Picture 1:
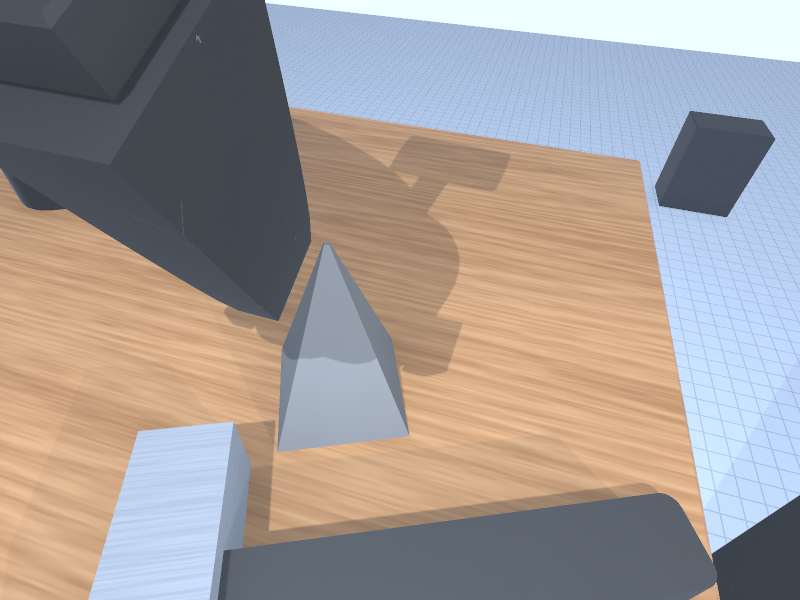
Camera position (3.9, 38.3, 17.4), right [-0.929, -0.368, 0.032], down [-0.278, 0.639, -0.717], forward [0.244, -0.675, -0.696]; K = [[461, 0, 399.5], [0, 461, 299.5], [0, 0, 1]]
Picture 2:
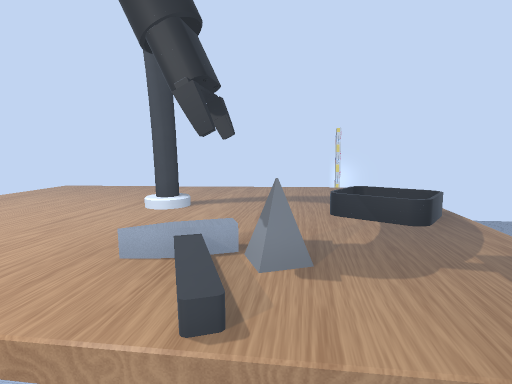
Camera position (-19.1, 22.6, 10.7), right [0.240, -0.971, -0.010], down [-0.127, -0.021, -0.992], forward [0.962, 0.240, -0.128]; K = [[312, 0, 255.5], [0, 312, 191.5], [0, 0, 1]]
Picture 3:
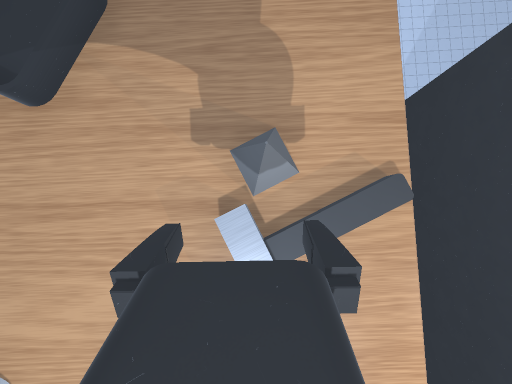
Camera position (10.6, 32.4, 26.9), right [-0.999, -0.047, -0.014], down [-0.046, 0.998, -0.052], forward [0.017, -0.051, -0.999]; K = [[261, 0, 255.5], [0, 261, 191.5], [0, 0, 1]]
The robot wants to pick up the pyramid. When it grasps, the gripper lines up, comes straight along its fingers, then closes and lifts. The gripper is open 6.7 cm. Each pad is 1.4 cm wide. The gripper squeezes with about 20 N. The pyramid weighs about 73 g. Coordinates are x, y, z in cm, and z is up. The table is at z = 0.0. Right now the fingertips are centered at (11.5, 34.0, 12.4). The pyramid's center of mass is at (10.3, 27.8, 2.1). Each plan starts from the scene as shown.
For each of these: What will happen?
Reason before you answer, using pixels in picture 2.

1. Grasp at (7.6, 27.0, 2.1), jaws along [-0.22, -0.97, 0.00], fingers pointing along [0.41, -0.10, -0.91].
Open fingertips: (248, 243) and (317, 253)
Their height above the table: 2.1 cm
Way in: clear.
The fingers overlap it by 1.1 cm from their tips.
They only catch its edge, so the first finger pushes it aside.
Answer: A finger catches its edge, and pushes it aside.

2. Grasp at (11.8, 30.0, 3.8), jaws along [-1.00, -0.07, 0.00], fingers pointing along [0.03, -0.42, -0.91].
Open fingertips: (253, 226) and (263, 212)
Their height above the table: 3.8 cm
Way in: clear.
The fingers overlap it by 0.5 cm from their tips.
They only catch its edge, so the first finger pushes it aside.
Answer: A finger catches its edge, and pushes it aside.
